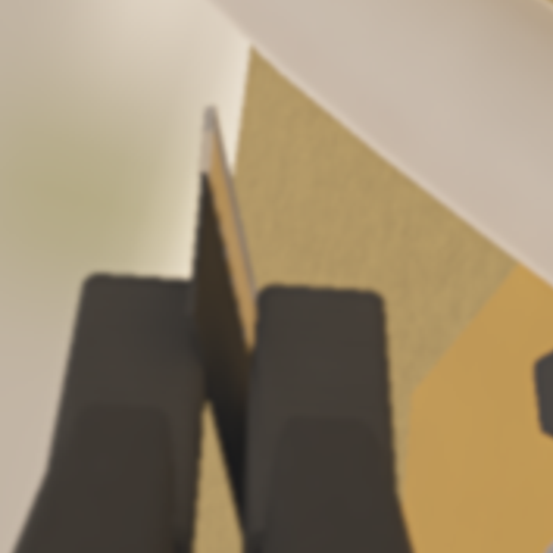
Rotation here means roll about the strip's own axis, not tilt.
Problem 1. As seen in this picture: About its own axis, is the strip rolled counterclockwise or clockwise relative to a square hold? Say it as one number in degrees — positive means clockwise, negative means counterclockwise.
-14
